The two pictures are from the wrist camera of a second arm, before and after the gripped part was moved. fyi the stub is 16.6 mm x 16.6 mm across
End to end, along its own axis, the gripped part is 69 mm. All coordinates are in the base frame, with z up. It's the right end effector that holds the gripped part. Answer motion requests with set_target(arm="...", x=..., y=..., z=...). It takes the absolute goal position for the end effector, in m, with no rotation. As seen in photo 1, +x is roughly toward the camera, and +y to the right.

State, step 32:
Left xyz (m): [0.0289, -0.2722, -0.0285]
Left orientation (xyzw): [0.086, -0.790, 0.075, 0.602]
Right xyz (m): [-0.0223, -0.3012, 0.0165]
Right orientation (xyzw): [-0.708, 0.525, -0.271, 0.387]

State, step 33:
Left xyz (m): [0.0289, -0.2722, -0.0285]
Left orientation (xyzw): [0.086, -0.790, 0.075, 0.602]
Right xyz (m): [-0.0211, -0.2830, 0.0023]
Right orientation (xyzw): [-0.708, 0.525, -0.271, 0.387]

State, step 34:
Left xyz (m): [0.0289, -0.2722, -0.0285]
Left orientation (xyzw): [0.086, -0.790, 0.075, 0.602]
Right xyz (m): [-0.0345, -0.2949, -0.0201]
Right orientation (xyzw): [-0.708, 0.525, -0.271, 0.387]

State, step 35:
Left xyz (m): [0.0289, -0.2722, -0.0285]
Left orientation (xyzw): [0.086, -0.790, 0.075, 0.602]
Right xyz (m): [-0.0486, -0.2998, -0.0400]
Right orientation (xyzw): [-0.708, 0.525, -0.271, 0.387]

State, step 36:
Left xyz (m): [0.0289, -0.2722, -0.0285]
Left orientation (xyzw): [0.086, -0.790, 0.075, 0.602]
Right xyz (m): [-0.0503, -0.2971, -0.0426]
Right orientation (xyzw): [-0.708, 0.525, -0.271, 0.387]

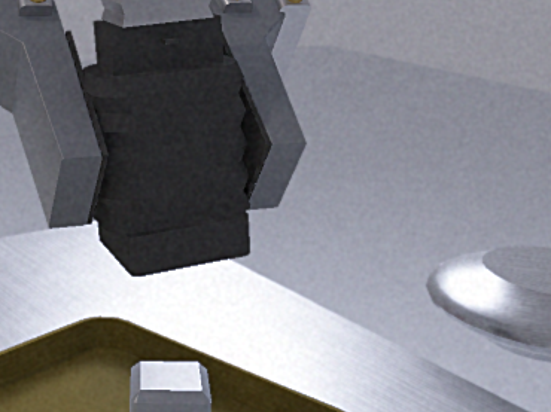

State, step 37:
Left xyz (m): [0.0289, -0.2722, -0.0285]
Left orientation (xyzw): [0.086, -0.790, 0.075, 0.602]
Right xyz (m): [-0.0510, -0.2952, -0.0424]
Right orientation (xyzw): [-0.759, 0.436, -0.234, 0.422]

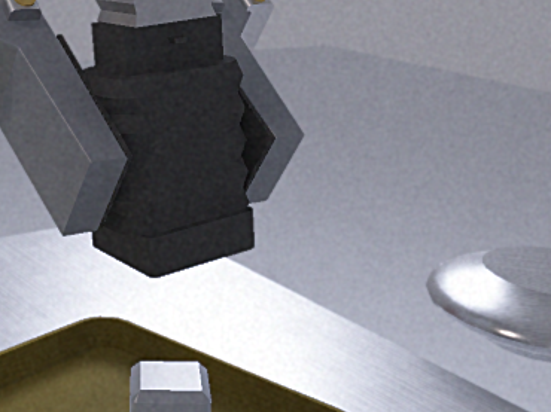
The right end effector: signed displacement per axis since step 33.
[-0.0299, -0.0122, -0.0447]
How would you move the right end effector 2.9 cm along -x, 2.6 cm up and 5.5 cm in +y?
set_target(arm="right", x=-0.0800, y=-0.2402, z=-0.0164)
